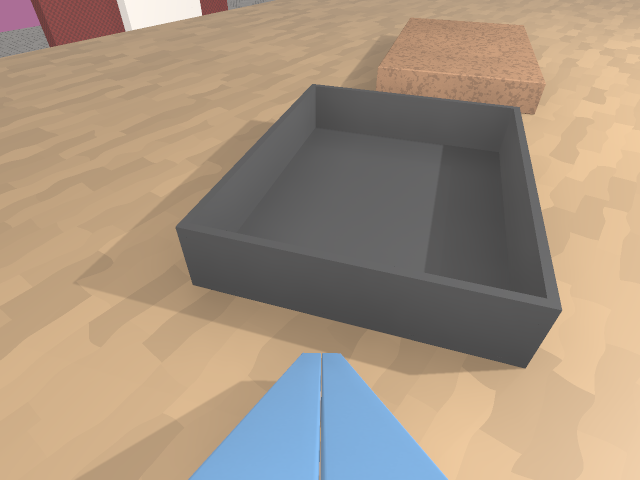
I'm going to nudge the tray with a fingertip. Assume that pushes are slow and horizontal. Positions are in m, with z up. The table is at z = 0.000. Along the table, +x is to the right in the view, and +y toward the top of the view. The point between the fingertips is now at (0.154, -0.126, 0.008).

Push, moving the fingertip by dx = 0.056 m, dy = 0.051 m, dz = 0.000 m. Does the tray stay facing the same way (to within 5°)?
No

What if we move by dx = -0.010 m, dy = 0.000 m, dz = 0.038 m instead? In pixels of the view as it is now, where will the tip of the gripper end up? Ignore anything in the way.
(288, 306)

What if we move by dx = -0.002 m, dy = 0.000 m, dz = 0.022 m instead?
(316, 340)

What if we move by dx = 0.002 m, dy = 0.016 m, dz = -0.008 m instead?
(326, 350)
